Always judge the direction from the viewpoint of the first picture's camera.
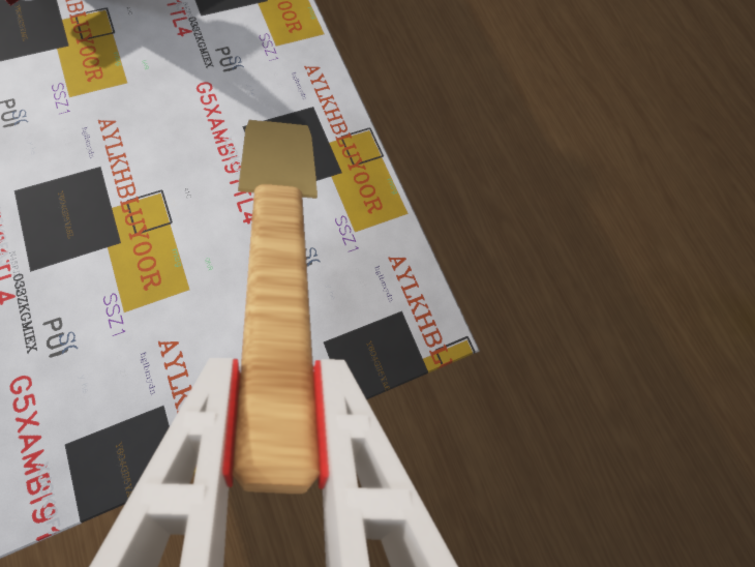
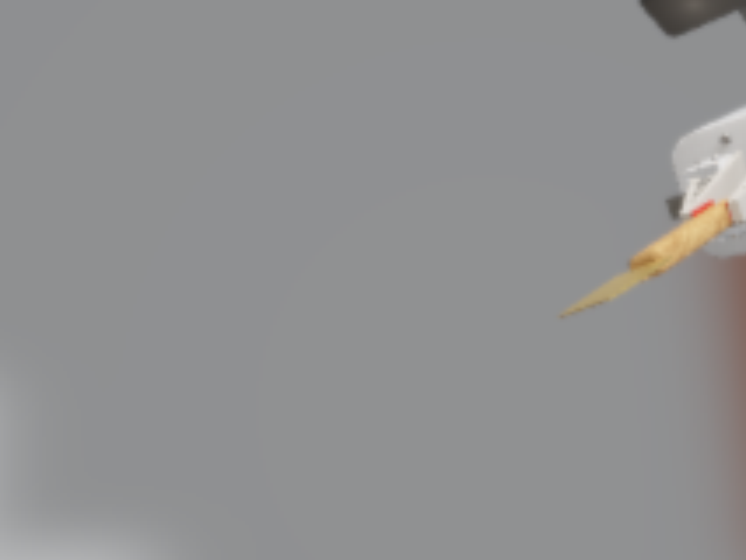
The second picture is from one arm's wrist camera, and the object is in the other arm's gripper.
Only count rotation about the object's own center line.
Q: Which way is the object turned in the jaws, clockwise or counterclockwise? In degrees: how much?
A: clockwise, 6°
